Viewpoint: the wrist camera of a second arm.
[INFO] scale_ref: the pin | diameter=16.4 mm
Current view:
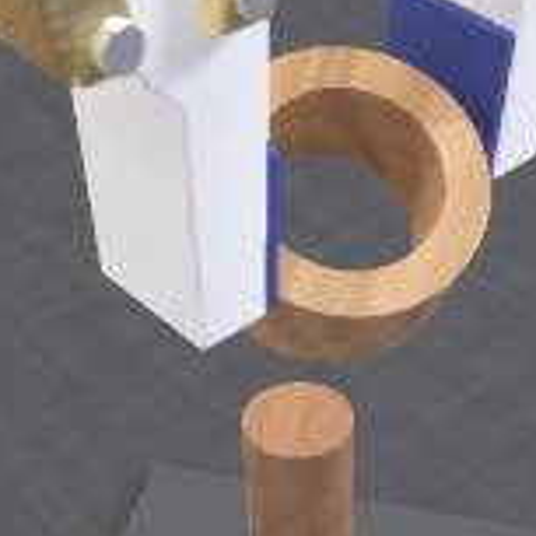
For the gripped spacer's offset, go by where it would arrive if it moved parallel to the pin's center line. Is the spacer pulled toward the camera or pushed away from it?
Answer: pushed

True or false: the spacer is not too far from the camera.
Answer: False

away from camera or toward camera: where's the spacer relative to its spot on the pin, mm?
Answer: away from camera, 3.8 mm

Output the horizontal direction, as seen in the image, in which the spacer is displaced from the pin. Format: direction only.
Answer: right

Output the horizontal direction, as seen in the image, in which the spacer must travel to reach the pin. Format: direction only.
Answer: left

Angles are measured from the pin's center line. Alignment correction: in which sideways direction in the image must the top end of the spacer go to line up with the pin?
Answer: Left

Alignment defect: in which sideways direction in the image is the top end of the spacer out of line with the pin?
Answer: Right

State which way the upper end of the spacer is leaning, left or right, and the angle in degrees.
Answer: Right, 9 degrees

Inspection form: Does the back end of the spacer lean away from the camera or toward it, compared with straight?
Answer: The back end leans 32° toward the camera.

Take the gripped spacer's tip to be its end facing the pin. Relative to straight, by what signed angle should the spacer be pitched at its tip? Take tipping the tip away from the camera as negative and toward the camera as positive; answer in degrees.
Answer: +32°

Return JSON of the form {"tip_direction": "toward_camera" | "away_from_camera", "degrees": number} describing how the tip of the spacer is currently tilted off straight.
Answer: {"tip_direction": "away_from_camera", "degrees": 32}
